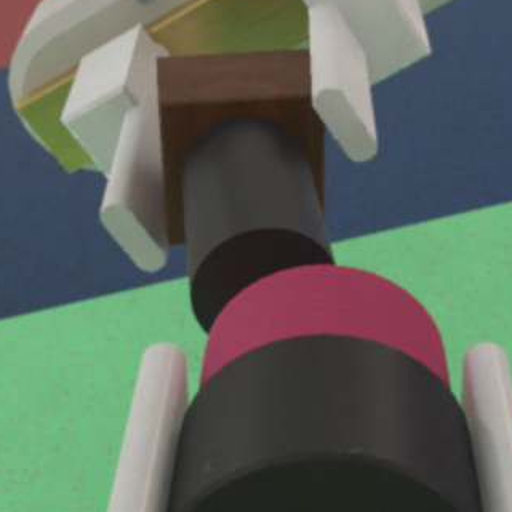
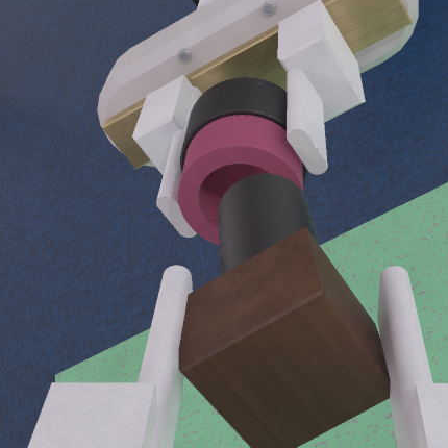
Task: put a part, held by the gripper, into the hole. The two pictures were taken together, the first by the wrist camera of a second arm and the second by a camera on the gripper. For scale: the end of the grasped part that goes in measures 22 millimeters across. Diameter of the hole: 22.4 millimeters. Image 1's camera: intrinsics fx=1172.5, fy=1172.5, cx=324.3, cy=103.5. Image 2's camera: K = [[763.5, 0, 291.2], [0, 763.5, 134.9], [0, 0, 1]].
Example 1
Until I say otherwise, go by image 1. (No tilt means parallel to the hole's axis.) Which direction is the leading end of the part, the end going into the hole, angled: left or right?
right
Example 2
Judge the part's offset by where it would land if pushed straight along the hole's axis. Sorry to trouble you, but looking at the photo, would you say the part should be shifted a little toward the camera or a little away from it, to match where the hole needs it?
away
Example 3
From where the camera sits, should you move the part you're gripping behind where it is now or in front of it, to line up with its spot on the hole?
Behind
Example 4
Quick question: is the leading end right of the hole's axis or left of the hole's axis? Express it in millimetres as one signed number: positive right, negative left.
-8.7
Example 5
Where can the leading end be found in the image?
(265, 292)
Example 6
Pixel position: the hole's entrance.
(324, 367)
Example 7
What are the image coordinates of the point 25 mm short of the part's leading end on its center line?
(250, 206)
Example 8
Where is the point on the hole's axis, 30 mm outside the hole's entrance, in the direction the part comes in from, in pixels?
(324, 248)
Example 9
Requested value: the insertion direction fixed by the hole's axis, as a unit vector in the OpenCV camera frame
[0.00, 0.43, -0.91]
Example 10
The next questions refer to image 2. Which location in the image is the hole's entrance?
(240, 199)
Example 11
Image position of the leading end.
(263, 213)
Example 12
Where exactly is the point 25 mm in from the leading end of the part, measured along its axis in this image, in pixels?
(273, 274)
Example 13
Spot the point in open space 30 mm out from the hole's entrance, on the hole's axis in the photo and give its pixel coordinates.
(233, 275)
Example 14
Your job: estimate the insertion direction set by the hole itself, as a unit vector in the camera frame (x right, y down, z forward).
[0.00, -0.50, 0.87]
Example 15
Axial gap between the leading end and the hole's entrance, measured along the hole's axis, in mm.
14.7 mm
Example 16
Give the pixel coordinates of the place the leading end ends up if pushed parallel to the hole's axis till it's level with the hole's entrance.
(264, 180)
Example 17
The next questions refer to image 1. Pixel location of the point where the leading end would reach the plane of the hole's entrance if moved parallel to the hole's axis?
(260, 354)
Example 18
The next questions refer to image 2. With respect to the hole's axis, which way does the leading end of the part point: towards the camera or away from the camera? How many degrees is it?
5 degrees away
